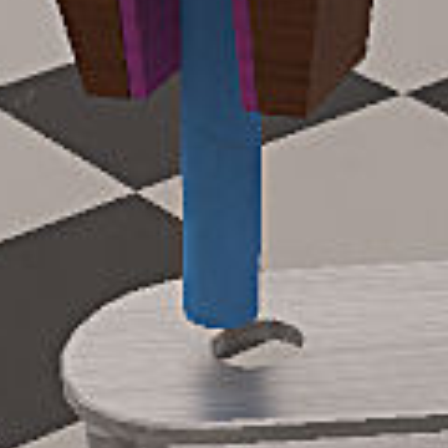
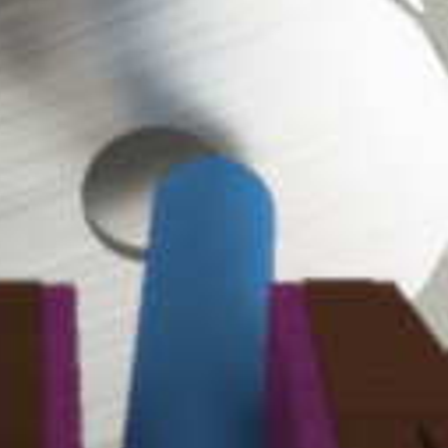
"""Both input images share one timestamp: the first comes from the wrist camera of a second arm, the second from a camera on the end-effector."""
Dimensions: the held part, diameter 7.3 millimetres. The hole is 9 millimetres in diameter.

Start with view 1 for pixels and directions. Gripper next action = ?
Tilt the held part's tail end 5° left and 3° to the far side, pivoting on its leading end. Shift the held part 3 mm right and 1 mm to the near side. Then guide it straight in.
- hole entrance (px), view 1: (257, 342)
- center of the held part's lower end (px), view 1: (221, 309)
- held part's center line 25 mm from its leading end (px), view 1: (221, 70)
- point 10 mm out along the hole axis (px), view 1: (247, 250)
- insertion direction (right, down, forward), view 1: [0.05, 0.89, 0.46]
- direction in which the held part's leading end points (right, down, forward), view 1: [-0.05, 0.87, 0.49]
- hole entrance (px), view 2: (156, 196)
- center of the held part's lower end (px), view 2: (213, 213)
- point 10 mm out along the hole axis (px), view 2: (165, 272)
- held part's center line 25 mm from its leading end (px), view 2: (197, 433)
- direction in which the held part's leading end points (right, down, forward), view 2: [0.09, -0.42, 0.90]
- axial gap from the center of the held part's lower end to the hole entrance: 3 mm
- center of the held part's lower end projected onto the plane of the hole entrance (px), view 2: (209, 188)
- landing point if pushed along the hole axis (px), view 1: (225, 340)
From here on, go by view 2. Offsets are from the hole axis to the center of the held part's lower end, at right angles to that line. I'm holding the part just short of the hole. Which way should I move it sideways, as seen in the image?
Left.
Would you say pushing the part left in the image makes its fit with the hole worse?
No
